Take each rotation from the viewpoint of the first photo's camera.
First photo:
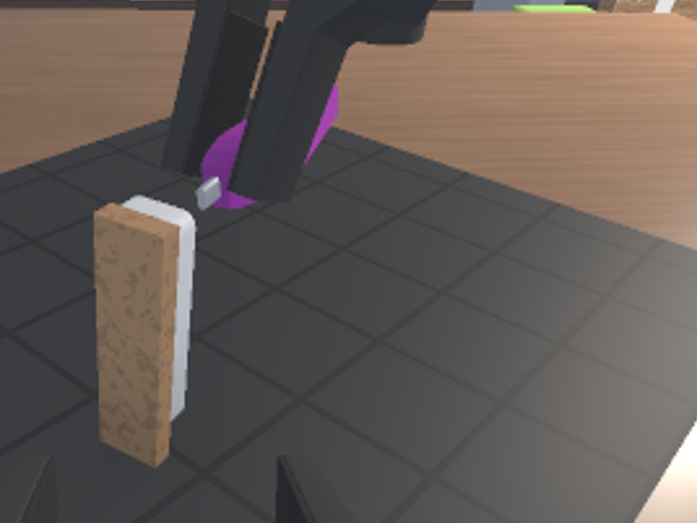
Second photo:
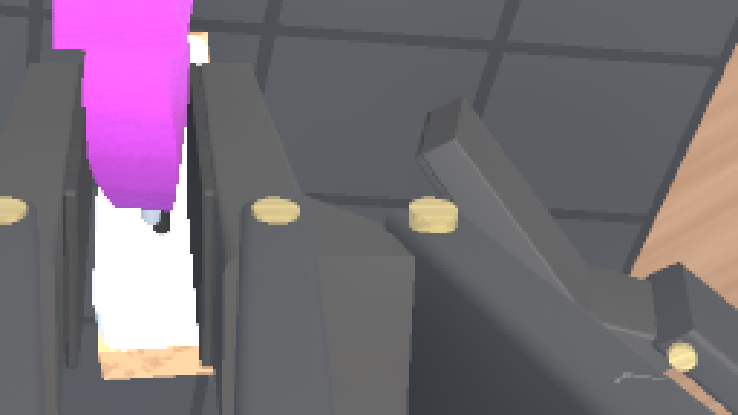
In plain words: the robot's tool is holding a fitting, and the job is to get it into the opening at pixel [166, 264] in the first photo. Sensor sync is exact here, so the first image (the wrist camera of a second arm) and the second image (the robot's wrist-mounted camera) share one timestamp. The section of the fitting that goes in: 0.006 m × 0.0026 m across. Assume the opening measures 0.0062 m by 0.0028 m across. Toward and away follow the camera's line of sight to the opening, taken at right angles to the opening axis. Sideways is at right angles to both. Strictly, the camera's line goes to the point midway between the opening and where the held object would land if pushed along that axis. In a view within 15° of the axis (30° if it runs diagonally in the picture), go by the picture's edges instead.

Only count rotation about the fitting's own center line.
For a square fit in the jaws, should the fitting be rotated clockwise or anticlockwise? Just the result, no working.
Clockwise

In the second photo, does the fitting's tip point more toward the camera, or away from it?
Away

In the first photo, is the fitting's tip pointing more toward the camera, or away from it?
Toward

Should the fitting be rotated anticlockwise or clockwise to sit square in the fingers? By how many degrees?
8° clockwise
